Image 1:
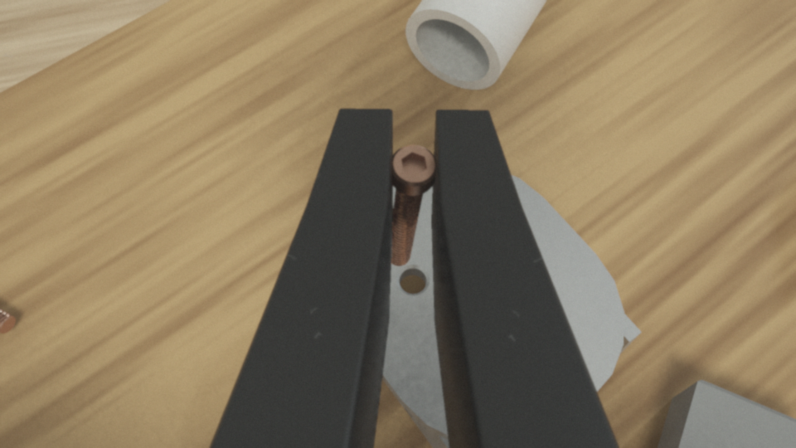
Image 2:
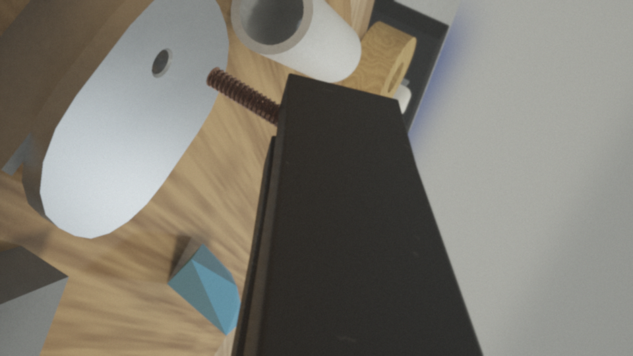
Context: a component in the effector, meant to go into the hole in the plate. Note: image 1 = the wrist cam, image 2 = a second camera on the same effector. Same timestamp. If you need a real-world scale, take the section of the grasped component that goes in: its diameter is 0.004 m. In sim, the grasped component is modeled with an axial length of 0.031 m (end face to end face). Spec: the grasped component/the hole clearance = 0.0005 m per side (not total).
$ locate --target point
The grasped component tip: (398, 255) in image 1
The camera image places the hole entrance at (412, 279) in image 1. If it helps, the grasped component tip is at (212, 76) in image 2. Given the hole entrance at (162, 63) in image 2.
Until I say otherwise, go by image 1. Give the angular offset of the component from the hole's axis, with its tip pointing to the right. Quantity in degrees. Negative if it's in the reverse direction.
-4
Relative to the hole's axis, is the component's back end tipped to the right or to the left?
right
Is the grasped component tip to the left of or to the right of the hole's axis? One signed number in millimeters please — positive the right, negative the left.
-2.5
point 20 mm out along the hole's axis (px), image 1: (414, 233)
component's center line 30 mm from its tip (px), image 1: (413, 168)
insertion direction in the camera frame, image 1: [0.00, 0.43, 0.90]
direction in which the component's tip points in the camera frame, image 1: [-0.06, 0.43, 0.90]
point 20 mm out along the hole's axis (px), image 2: (252, 110)
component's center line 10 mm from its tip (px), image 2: (257, 103)
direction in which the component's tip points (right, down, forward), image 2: [-0.84, -0.52, 0.18]
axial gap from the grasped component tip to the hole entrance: 10.7 mm
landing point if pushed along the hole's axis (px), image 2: (164, 51)
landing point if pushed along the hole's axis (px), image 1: (398, 279)
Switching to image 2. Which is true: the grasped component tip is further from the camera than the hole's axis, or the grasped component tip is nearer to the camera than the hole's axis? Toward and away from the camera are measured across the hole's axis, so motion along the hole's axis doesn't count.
nearer
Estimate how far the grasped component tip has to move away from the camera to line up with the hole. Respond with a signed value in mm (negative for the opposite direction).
1.4
